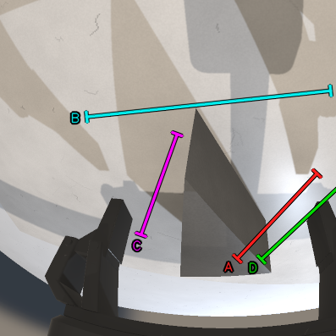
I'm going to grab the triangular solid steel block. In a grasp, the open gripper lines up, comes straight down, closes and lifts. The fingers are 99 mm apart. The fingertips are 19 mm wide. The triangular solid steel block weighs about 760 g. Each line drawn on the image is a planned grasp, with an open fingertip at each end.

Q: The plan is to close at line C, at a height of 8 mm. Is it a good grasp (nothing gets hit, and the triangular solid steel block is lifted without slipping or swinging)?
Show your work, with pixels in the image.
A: Open fingertips: (140, 234) and (177, 134)
Way in: a finger hits the triangular solid steel block at (192, 200).
Answer: No
